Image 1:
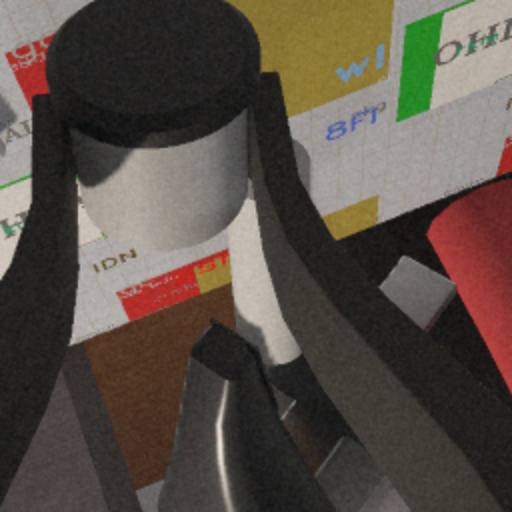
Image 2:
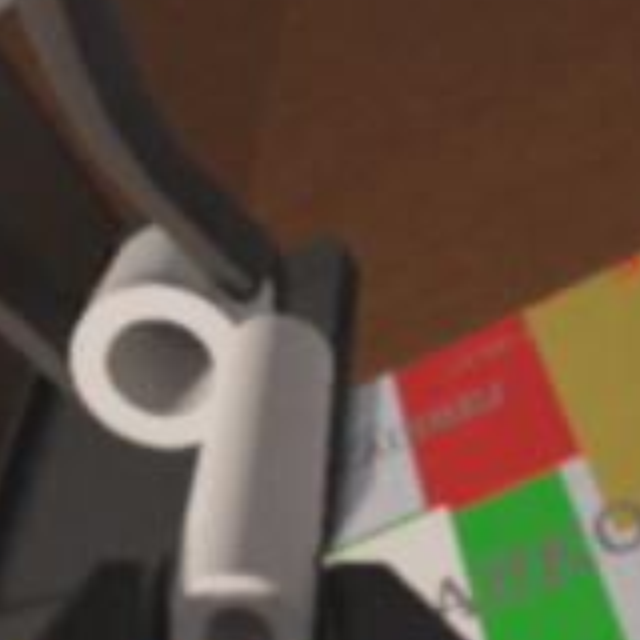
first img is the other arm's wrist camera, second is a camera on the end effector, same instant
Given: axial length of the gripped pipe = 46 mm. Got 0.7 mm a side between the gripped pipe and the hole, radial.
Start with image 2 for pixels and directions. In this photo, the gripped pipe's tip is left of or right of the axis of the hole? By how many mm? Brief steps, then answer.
Tip at (277,362), hole at (160,368)
Gap along the axis ≈ 5.5 mm
Pushed straight in, it lands at (283,339)
Its miss has a component of 106.7 px right
Scale that way ≈ 8.65 px/mm
Offset = 106.7 / 8.65 = 12.3 mm
Answer: Right, 12.3 mm
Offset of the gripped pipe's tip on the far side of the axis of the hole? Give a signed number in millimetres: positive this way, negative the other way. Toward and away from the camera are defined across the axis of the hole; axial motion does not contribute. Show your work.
Image 2: tip at (277,362), hole at (160,368)
Image 1: tip at (266,166), hole at (164,185)
Let g be the gap along the axis, d the offset away from image 2's camera, and s the offset to the right in image 2
s ≈ 12.3 mm
In image 2 it looks -5.7 mm out along the axis: 0.53 g + 0.85 d - 0.06 s = -5.7
In image 1 it looks -1.3 mm out along the axis: 0.66 g - 0.36 d - 0.66 s = -1.3
Solving: g = 5.3 mm, d = -9.2 mm
Answer: -9.2
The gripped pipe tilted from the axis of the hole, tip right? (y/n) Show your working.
Tip at (277,362)
30 mm back along its center line: (254,523)
If it were straight, that would be at (232,519)
The difference has a component of 22.0 px right
At about 10.85 px/mm, that's 22.0 / 10.85 = 2.0 mm
Its rear end leans asin(2.0 / 30) = 4° that way, so its tip points left
Answer: No
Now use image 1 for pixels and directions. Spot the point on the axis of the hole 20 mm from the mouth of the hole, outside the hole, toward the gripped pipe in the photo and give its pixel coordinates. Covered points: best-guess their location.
(172,276)
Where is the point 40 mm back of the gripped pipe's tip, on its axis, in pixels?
(272,316)
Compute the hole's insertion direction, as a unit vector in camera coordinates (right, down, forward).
[-0.10, -0.64, -0.76]
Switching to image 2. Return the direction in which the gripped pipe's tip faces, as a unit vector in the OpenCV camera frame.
[0.15, -0.47, 0.87]
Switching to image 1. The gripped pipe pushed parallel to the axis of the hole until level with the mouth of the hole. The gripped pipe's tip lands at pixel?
(266,138)
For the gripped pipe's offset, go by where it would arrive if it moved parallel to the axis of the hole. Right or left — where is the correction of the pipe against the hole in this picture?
Left
